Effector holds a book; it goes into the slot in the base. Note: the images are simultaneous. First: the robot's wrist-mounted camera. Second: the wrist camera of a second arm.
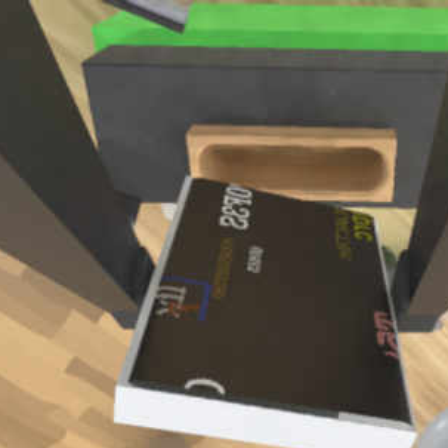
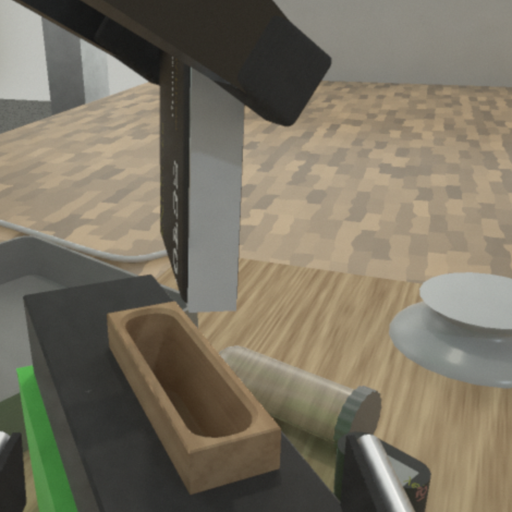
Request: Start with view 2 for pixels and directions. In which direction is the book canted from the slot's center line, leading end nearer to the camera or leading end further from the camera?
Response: Nearer
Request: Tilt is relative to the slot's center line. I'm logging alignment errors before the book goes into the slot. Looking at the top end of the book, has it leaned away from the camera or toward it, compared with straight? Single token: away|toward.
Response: away
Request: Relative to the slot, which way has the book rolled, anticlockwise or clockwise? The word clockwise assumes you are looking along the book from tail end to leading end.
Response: Clockwise
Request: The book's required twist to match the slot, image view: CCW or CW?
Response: CCW
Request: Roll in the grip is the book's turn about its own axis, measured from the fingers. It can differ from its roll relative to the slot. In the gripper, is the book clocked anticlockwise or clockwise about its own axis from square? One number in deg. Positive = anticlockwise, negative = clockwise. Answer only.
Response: -13
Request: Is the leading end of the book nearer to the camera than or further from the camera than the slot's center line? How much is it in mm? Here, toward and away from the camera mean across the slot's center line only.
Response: 0 mm
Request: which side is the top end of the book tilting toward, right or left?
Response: right
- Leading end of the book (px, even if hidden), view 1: [282, 211]
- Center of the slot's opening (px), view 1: [291, 169]
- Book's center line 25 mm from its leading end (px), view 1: [280, 252]
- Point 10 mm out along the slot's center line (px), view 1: [289, 180]
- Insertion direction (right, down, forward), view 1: [0.02, -0.59, 0.81]
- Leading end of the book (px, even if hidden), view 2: [193, 264]
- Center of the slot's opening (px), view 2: [180, 361]
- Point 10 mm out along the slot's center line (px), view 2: [179, 326]
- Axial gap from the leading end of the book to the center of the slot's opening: 26 mm
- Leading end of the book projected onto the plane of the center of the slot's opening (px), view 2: [195, 361]
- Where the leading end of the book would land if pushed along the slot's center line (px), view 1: [288, 179]
